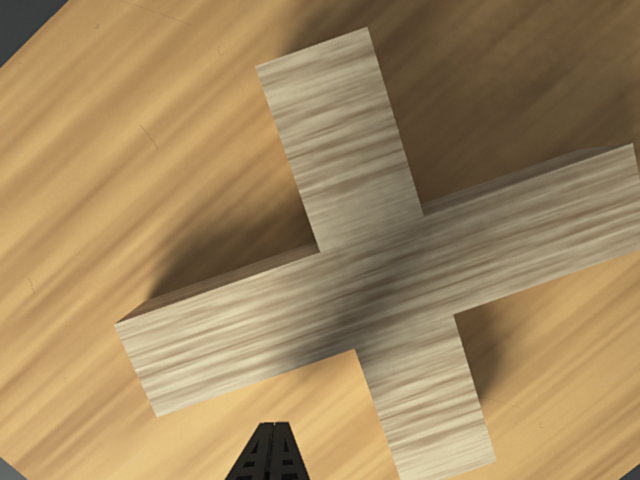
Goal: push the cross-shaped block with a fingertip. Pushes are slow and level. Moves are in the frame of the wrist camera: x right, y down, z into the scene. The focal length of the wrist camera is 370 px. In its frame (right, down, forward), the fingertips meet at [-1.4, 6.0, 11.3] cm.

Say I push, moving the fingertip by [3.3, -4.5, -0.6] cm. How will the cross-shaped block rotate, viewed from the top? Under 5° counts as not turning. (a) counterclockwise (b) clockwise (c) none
c

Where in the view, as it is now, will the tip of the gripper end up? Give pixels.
[385, 290]
